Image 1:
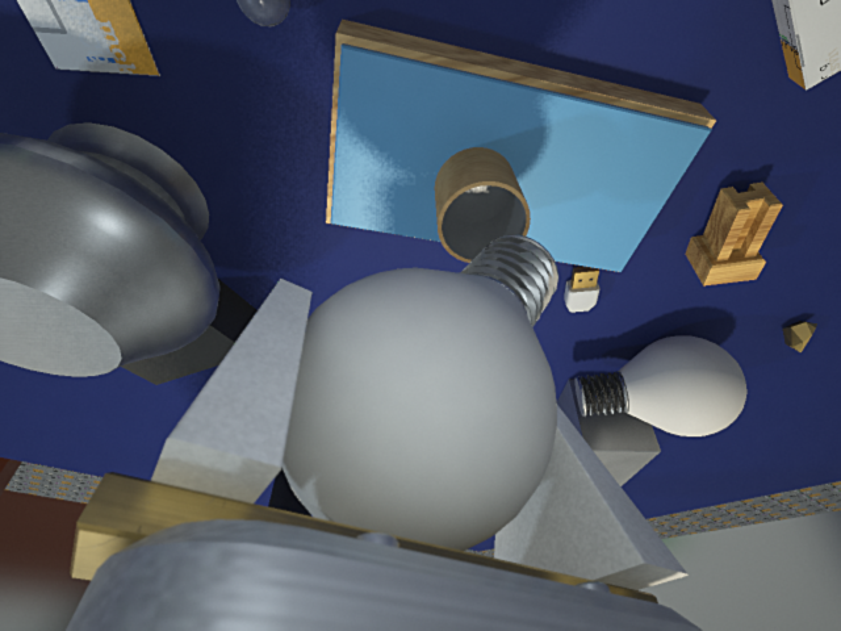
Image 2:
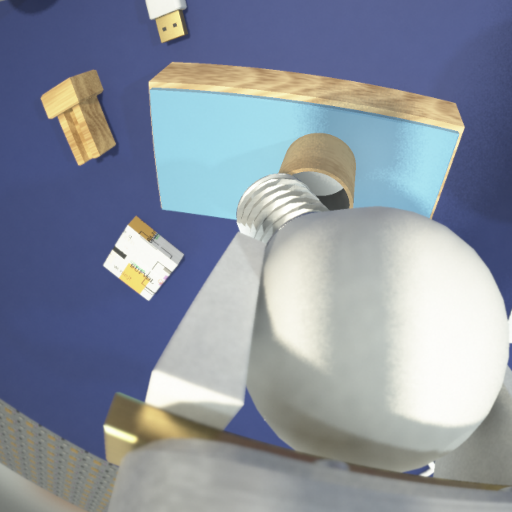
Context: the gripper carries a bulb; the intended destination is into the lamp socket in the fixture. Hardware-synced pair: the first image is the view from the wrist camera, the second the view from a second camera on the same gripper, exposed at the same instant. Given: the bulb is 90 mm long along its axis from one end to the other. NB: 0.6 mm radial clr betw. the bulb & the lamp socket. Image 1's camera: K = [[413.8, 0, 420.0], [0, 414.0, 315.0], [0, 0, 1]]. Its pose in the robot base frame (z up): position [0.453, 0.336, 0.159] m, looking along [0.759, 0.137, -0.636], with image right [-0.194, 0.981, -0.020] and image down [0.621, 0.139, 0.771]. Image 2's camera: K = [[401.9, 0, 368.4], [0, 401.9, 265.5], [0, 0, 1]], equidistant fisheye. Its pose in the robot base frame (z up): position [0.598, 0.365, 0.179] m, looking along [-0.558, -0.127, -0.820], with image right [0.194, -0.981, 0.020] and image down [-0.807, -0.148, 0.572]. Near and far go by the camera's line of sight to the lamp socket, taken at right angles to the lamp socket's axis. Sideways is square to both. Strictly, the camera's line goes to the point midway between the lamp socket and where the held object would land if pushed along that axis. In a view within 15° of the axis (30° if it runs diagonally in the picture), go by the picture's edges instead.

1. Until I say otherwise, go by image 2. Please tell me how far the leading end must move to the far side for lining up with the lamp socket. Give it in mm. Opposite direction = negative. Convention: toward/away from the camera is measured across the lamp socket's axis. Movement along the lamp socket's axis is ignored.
4.4
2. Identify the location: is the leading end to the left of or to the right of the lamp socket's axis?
left
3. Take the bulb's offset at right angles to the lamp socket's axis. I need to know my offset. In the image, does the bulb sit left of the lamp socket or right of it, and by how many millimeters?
Left of it, 12.4 mm
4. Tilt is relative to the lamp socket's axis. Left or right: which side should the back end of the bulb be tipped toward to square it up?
Left
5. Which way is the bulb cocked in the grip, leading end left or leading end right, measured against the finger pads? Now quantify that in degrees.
left, 28°
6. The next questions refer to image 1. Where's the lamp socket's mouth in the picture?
[483, 225]
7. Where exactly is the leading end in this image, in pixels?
[519, 270]
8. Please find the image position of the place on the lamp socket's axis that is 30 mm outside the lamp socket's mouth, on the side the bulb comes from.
[497, 281]
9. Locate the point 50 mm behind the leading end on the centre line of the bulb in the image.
[438, 373]
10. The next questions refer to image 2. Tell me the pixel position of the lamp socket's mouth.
[311, 204]
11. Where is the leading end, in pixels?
[272, 207]
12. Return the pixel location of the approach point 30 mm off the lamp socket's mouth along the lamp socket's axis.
[299, 262]
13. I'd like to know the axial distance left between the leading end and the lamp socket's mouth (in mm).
13.2 mm
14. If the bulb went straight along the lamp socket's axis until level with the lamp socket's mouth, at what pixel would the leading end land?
[280, 185]
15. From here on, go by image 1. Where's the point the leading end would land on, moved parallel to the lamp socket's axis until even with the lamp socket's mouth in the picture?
[511, 247]
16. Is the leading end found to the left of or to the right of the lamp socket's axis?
right
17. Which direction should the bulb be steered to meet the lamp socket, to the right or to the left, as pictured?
It should be steered to the left.
